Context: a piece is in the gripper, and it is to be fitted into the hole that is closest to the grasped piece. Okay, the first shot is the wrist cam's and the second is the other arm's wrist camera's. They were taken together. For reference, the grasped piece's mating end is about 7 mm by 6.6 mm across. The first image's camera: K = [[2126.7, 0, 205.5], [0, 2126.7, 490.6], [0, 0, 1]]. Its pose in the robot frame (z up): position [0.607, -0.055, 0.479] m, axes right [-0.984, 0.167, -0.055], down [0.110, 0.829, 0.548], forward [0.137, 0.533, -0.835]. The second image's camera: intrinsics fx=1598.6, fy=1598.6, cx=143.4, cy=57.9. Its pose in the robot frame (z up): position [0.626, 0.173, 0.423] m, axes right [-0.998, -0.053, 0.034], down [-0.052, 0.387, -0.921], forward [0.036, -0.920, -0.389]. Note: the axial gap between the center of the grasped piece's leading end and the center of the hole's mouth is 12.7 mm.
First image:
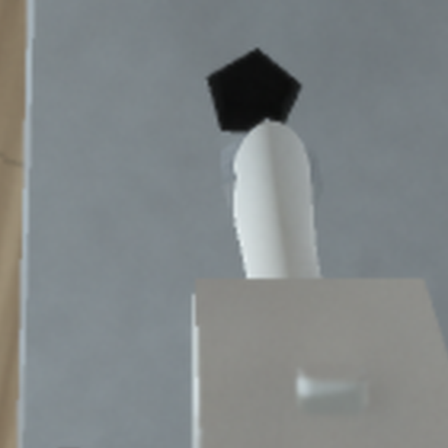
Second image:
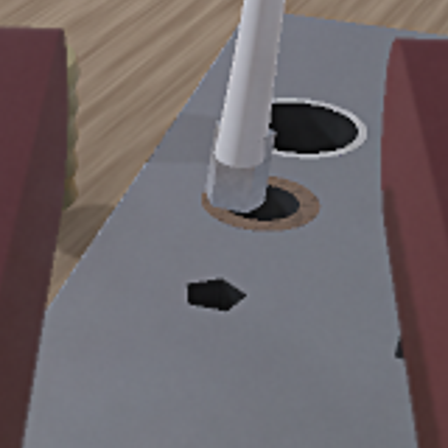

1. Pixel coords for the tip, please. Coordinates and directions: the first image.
[267, 165]

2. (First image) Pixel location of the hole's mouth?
[253, 95]

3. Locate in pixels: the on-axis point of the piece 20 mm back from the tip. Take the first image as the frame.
[280, 256]

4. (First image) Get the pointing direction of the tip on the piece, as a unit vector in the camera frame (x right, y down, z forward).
[-0.02, -0.43, 0.90]

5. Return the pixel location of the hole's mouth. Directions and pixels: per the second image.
[214, 294]

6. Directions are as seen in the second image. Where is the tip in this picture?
[232, 201]

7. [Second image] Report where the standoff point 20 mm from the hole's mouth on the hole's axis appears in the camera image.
[223, 142]

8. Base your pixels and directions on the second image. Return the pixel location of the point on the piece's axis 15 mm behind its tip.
[252, 78]

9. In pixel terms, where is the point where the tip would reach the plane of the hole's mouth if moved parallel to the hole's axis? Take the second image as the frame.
[226, 296]

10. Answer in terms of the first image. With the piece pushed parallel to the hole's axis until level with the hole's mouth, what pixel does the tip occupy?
[272, 96]

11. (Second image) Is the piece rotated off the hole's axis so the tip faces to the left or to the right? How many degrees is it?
5.1° left

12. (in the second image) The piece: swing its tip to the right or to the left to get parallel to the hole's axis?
right

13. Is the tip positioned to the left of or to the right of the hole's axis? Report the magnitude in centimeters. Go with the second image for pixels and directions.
0.15 cm right

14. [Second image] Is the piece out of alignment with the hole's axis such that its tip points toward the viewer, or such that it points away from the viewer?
toward

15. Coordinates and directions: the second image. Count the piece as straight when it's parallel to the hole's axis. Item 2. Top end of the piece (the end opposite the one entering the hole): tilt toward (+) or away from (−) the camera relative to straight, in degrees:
-7.1°
